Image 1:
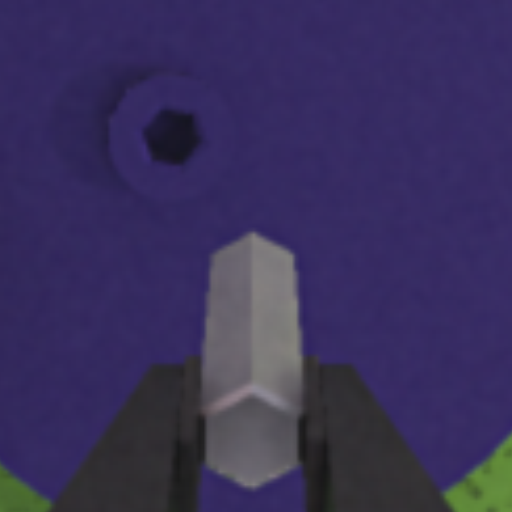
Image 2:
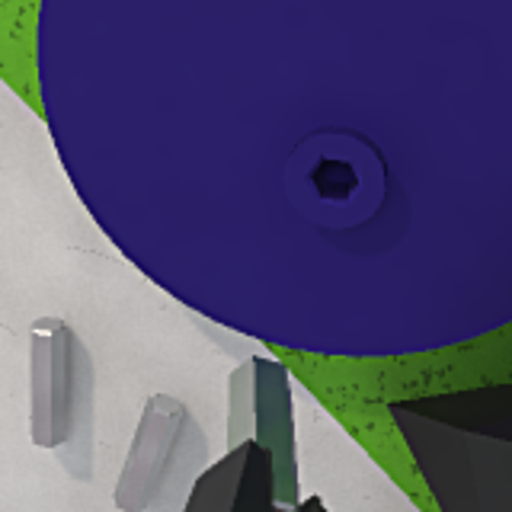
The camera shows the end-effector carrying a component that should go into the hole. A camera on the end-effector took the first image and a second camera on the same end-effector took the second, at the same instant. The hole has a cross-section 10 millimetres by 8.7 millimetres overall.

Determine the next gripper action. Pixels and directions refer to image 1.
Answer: Tilt the component's tail end 8° right and 9° up in the image, pivoting on its tip. Turn it 17° counterclockwise, as seen from its tail end. Move the component 2 mm left and 2 mm up in the image. Then slide it straight in.
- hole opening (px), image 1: [171, 138]
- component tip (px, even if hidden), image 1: [252, 274]
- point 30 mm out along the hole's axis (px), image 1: [187, 165]
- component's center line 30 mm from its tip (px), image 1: [252, 414]
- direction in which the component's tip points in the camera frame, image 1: [0.00, -0.17, 0.98]
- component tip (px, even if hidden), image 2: [259, 381]
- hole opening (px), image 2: [334, 181]
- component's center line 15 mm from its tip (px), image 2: [262, 439]
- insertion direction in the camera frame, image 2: [0.22, -0.61, 0.76]
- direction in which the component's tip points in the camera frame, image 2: [0.02, -0.63, 0.78]
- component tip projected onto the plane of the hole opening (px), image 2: [338, 169]
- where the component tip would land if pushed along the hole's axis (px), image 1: [181, 152]
